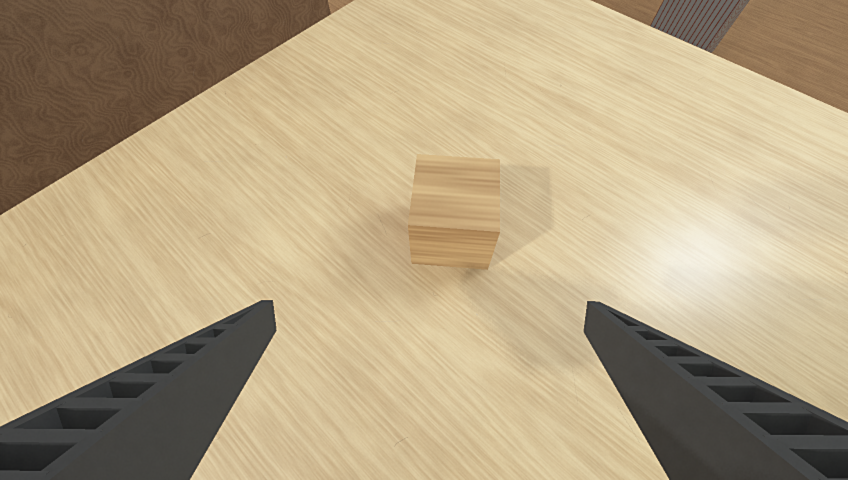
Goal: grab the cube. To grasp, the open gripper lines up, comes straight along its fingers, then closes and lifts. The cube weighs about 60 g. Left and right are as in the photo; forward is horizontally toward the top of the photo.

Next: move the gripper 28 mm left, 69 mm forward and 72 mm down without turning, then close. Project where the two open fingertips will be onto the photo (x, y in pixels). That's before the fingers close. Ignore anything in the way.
[290, 239] and [470, 239]

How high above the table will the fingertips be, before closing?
14 mm

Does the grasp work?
No
